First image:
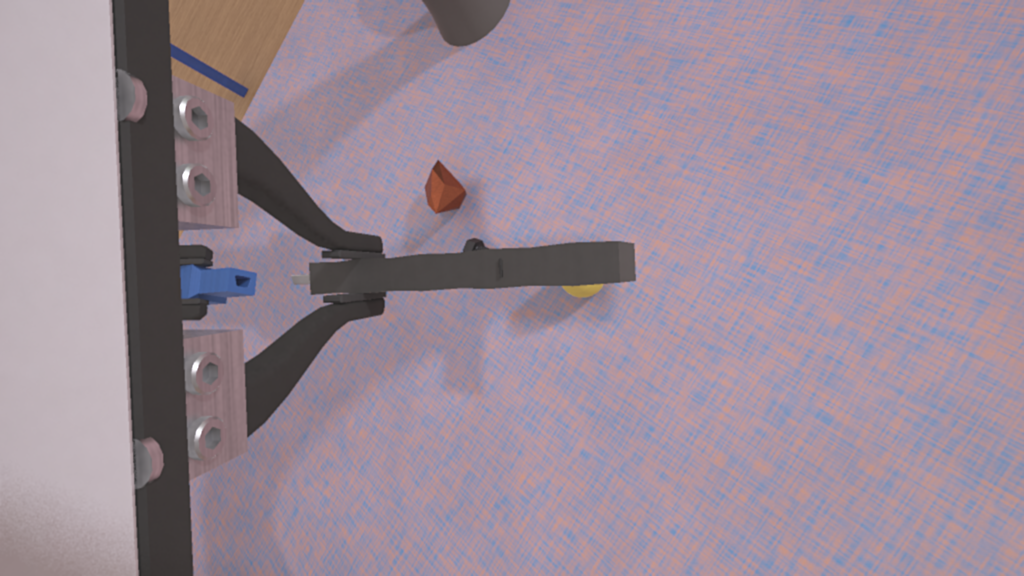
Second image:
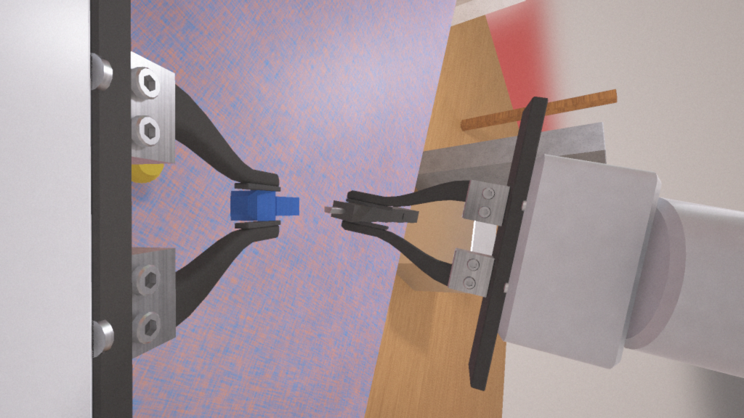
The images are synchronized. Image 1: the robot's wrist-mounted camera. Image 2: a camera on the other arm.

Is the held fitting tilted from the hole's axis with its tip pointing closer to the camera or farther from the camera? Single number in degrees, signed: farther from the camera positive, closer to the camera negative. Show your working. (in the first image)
Tip at [298, 279]
50 mm back along its center line: [463, 270]
If it were straight, that would be at [469, 264]
The difference has a component of 5.8 px closer to the camera
At about 2.4 px/mm, that's 5.8 / 2.4 = 2.4 mm
Its tail end leans asin(2.4 / 50) = 3° that way, so its tip points farther from the camera
Answer: 3
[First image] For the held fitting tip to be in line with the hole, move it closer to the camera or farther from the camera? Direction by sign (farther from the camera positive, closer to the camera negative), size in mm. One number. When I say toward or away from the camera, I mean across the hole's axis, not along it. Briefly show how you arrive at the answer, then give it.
The first image: tip at [298, 279], hole at [242, 281]
The second image: tip at [327, 210], hole at [290, 206]
Let g be the gap along the axis, d the offset away from the first image's camera, and s the offset downward in the first image
s ≈ 0.8 mm
In the first image it looks 12.4 mm out along the axis: 0.6 g + 0.8 d = 12.4
In the second image it looks 15.3 mm out along the axis: 0.64 g - 0.75 d - 0.17 s = 15.3
Solving: g = 22.5 mm, d = -1.4 mm
Answer: 1.4
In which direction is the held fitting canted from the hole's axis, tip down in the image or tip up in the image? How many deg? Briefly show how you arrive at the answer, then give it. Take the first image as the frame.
Tip at [298, 279]
50 mm back along its center line: [463, 270]
If it were straight, that would be at [469, 264]
The difference has a component of 5.3 px down in the image
At about 4.78 px/mm, that's 5.3 / 4.78 = 1.1 mm
Its tail end leans asin(1.1 / 50) = 1° that way, so its tip points up in the image
Answer: 1° up
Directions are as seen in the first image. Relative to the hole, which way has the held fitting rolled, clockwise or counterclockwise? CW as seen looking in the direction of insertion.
counterclockwise
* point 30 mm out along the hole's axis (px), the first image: [324, 274]
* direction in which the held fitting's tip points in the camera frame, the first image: [-0.88, 0.03, 0.47]
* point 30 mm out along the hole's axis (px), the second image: [335, 207]
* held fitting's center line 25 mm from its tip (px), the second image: [359, 212]
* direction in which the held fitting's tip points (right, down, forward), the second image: [-0.50, -0.04, -0.87]
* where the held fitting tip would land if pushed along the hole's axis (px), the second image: [292, 209]
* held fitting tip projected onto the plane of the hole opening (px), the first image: [238, 285]
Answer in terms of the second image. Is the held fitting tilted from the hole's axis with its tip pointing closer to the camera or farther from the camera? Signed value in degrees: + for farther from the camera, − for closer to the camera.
2
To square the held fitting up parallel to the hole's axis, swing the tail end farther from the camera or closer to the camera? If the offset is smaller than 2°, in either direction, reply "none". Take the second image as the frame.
farther
